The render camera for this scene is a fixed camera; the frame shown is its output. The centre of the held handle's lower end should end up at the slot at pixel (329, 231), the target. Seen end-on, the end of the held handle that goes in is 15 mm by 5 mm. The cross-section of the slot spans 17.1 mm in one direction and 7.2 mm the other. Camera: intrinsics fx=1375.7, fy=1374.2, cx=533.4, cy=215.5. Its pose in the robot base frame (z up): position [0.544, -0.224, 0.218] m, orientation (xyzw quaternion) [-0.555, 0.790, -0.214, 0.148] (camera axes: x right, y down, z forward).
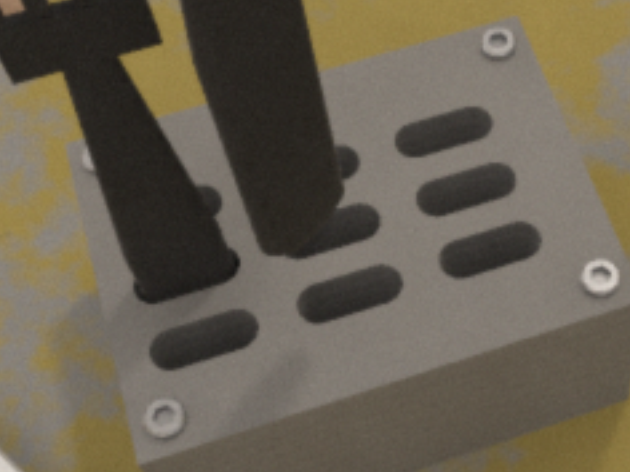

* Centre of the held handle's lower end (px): (305, 229)
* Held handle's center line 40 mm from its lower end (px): (257, 63)
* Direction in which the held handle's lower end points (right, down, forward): [-0.01, 0.49, 0.87]
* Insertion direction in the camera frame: [0.00, 0.50, 0.86]
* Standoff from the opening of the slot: 26.4 mm
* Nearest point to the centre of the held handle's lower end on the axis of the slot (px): (306, 141)
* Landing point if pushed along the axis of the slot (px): (328, 312)

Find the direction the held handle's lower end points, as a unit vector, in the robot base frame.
[0.02, 0.00, -1.00]

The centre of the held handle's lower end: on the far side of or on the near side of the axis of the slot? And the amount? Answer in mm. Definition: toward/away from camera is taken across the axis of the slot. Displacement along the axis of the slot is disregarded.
Near side, 14.4 mm

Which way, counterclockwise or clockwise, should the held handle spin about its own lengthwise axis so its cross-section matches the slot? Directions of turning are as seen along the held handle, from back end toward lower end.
Clockwise

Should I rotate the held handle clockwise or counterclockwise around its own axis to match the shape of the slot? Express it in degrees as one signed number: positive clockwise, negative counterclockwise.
31

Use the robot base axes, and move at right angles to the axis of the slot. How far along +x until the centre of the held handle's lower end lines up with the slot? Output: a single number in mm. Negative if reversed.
14.2

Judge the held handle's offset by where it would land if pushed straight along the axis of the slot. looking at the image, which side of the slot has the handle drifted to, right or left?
left

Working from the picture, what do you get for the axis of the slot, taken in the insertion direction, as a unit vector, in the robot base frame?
[0.00, 0.00, -1.00]

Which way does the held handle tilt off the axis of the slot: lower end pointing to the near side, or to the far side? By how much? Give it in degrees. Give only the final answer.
Far side, 1°

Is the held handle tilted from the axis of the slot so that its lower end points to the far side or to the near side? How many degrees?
Far side, 1°
